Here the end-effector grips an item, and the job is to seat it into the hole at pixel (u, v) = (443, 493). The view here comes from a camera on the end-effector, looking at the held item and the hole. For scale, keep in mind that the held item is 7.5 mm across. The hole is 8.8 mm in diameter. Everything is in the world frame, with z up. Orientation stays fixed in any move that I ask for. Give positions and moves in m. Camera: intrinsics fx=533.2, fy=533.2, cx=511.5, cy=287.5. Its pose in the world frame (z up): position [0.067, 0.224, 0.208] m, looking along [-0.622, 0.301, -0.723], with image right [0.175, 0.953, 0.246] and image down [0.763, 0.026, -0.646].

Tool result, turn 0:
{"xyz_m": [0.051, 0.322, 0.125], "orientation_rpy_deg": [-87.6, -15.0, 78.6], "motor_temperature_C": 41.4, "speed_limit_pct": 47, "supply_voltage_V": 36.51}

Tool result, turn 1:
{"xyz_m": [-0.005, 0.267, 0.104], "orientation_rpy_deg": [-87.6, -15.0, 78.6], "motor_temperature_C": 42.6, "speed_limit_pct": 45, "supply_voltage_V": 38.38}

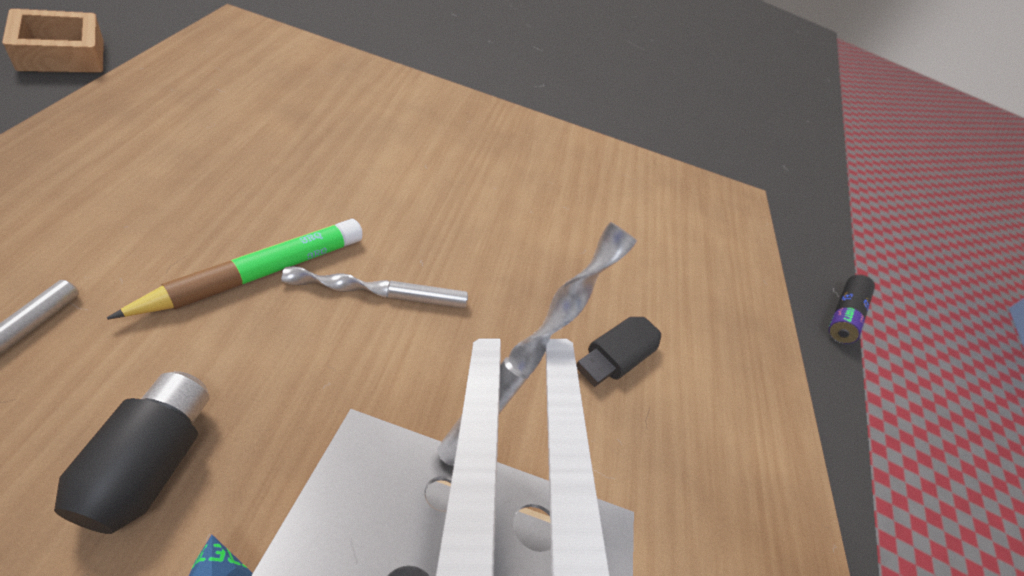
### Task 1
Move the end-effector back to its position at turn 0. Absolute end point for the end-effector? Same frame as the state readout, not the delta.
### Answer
[0.051, 0.322, 0.125]
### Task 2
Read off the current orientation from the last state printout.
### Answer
[-87.6, -15.0, 78.6]
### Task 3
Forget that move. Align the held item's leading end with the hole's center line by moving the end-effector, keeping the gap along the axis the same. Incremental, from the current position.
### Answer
[0.010, -0.002, 0.002]
